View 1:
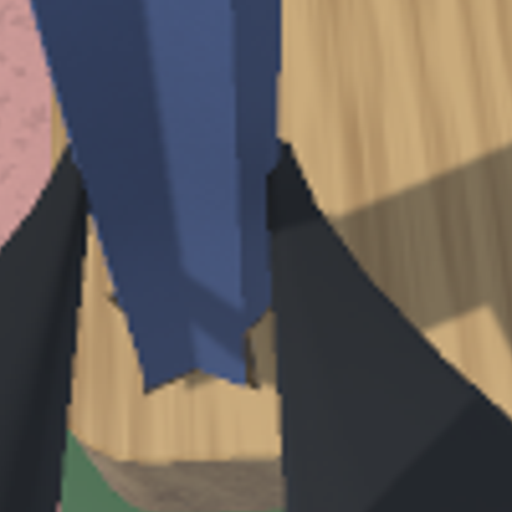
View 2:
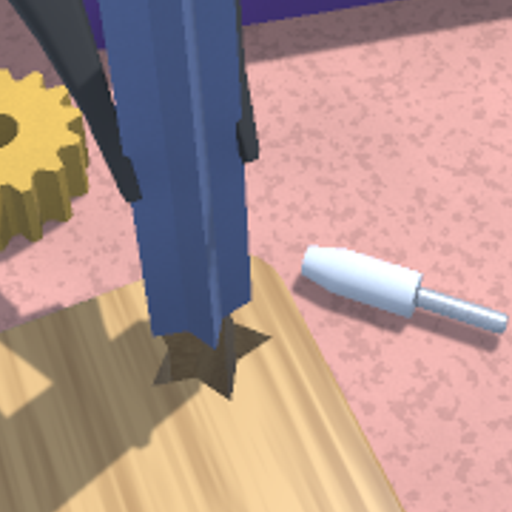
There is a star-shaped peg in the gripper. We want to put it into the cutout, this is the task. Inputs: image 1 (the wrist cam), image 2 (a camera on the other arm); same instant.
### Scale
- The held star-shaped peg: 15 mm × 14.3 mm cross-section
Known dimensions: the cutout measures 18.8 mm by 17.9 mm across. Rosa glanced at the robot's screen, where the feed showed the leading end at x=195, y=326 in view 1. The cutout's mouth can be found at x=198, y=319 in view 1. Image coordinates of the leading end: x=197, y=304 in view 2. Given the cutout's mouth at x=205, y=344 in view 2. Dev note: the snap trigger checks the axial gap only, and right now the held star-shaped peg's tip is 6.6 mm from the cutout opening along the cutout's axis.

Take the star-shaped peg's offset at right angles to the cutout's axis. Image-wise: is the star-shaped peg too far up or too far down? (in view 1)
Too far down
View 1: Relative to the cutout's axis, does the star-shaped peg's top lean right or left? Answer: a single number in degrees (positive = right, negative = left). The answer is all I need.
+1
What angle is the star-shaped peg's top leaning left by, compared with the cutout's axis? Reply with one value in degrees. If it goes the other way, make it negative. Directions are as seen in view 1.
-1
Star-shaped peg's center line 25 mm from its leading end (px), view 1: x=184, y=251
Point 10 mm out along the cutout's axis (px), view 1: x=192, y=293
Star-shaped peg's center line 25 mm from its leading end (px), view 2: x=185, y=195
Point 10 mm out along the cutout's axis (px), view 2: x=202, y=304
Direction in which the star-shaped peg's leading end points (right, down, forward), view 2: [0.01, 0.76, 0.65]
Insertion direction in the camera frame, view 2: [-0.01, 0.77, 0.64]
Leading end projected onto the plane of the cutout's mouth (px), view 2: x=199, y=330
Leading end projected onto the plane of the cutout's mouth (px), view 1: x=199, y=342
